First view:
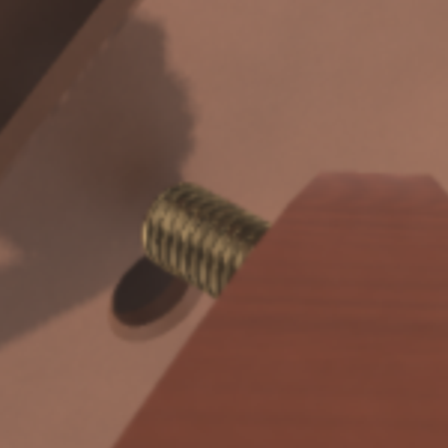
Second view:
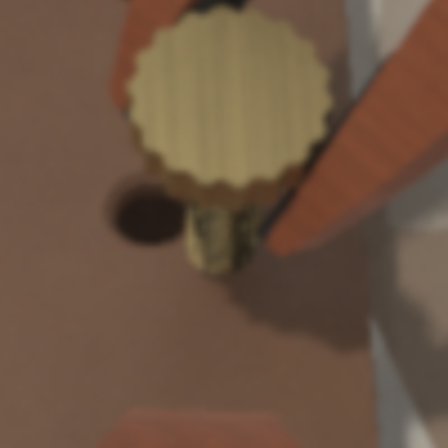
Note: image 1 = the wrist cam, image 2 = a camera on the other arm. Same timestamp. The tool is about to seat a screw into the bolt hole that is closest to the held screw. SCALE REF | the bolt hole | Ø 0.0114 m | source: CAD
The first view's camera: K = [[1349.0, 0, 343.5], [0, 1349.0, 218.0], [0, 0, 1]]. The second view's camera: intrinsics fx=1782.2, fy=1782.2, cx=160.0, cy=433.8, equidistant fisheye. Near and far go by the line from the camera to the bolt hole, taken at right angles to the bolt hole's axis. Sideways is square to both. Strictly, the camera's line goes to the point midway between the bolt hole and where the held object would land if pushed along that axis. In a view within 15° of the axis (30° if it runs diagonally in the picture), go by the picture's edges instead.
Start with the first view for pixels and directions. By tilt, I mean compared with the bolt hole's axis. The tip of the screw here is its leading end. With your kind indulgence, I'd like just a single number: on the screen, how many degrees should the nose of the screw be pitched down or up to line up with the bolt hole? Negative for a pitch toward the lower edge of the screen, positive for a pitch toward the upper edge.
+10.0°
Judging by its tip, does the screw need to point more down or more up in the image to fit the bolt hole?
up
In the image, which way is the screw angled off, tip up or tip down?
Tip down
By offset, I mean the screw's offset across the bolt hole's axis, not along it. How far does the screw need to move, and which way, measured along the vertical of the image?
6.8 mm toward the bottom
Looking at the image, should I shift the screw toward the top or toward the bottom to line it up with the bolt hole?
Shift it toward the bottom of the image.
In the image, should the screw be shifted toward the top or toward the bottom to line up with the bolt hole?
Toward the bottom
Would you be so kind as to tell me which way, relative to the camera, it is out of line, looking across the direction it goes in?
Toward the camera
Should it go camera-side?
No.
